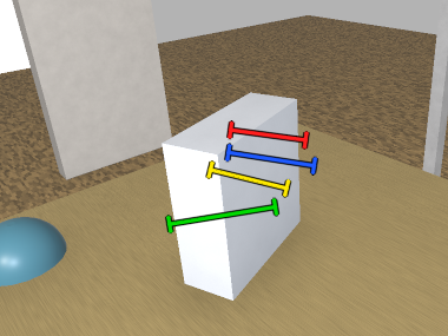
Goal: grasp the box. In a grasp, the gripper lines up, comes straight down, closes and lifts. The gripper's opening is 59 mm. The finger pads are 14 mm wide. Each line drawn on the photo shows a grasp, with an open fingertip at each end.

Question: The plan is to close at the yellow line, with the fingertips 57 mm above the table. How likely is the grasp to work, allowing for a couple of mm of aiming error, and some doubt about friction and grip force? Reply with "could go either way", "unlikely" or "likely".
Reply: likely
